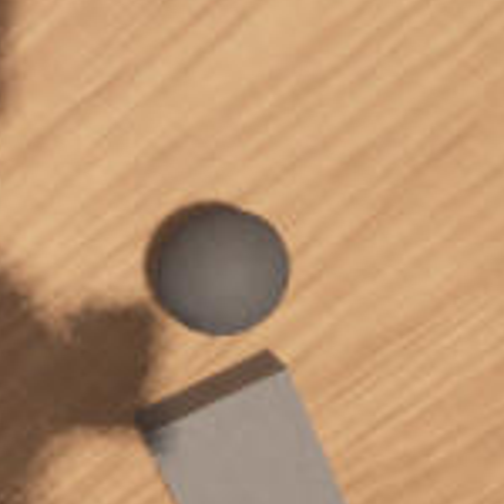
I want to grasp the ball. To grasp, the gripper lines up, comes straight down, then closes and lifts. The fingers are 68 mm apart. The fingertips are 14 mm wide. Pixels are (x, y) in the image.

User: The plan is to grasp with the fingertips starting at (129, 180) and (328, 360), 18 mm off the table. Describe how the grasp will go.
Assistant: It's held firmly, and lifts cleanly.
